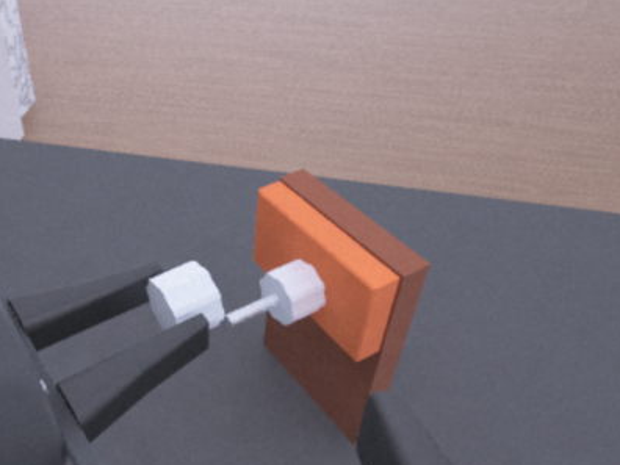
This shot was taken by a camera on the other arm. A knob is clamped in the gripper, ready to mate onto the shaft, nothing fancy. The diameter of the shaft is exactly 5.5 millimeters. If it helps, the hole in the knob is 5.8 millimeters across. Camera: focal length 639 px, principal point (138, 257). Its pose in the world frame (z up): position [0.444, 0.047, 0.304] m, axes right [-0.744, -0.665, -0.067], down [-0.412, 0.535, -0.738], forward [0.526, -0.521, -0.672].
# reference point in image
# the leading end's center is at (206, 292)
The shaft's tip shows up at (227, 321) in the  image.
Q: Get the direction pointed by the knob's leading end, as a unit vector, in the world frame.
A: [-0.37, -0.93, 0.05]
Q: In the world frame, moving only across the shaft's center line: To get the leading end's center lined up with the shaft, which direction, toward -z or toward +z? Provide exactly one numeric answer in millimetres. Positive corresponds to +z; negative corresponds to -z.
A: -44.0
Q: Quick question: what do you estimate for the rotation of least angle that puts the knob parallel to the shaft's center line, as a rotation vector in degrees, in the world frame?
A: [3, -1, 1]
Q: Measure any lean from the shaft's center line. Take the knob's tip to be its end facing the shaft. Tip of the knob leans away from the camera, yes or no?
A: No
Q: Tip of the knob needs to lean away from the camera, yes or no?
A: Yes
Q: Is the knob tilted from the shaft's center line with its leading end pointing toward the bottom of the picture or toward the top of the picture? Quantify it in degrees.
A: 1° up
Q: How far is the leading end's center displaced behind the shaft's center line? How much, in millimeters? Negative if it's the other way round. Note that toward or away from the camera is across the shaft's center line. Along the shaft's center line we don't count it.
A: -44.9
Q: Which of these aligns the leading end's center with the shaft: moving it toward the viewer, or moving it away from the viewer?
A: away
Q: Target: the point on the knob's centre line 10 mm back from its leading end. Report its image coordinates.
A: (182, 303)
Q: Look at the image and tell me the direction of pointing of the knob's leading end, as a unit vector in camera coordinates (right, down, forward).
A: [0.89, -0.38, 0.26]
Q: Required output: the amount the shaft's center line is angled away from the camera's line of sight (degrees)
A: 67
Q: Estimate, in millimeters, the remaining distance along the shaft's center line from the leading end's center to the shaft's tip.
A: 21.5 mm
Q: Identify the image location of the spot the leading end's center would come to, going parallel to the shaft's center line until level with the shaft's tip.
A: (255, 270)
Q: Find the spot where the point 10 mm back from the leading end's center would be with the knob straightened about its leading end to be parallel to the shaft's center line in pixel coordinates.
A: (182, 302)
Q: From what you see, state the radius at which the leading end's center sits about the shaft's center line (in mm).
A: 47.0
